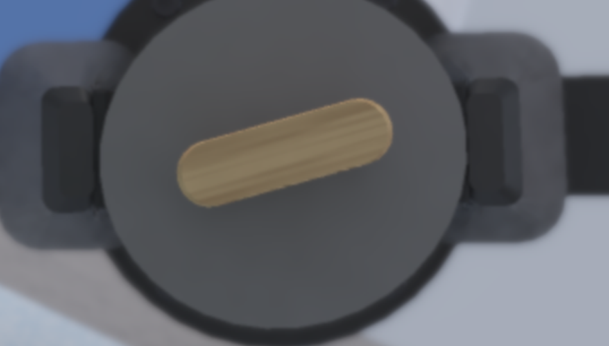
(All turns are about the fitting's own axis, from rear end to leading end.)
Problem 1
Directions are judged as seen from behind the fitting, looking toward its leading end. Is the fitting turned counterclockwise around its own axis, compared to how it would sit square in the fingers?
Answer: no
